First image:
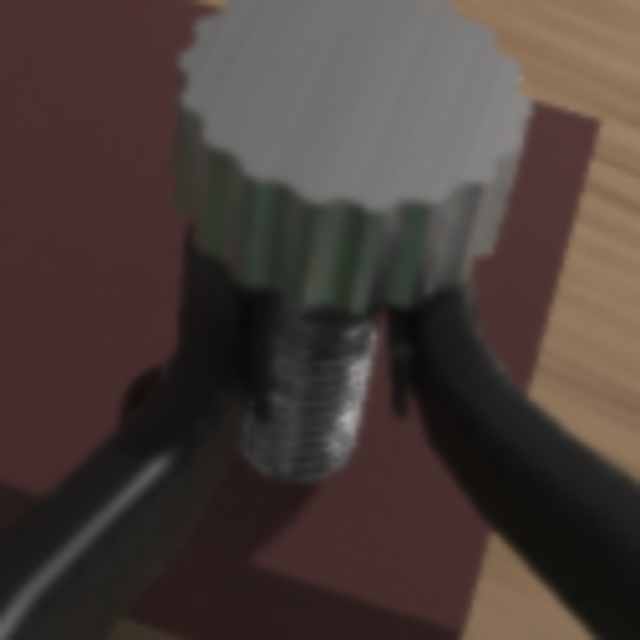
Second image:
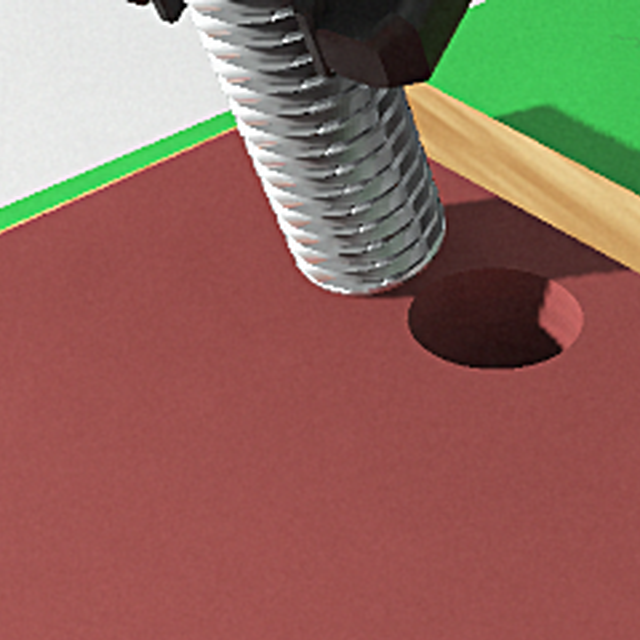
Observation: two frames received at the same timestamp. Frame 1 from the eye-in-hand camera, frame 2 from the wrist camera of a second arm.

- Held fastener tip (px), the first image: (294, 437)
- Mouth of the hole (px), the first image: (179, 419)
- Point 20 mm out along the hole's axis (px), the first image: (177, 343)
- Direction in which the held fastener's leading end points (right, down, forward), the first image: [-0.11, 0.70, 0.71]
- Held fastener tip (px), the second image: (371, 239)
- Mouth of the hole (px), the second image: (495, 317)
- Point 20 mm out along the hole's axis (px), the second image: (490, 68)
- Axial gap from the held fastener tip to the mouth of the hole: 2 mm
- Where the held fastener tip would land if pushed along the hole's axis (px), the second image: (372, 258)
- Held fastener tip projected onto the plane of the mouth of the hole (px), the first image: (293, 443)
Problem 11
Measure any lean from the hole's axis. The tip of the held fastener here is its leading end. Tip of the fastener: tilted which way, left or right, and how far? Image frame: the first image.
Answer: 2° to the left
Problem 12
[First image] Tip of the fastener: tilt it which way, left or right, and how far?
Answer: 2° to the right
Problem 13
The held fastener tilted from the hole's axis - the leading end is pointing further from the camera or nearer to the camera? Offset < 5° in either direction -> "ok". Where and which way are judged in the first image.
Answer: Nearer
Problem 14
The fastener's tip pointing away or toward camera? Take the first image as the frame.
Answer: toward
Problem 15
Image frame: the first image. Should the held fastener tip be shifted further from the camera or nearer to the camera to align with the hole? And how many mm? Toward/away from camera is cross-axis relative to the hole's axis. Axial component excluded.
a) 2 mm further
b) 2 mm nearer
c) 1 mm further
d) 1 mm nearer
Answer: a
